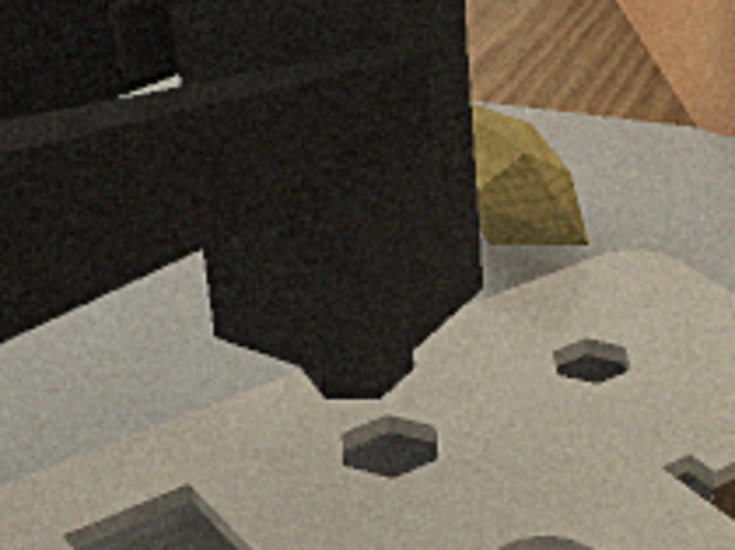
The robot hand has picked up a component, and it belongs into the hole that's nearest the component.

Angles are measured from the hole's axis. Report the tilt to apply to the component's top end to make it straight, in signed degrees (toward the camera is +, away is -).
-2°
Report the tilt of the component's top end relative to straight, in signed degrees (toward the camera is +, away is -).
+2°
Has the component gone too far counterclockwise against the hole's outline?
Yes
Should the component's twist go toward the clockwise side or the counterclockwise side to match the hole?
clockwise
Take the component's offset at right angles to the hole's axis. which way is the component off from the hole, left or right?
left
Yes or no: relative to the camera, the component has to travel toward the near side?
No
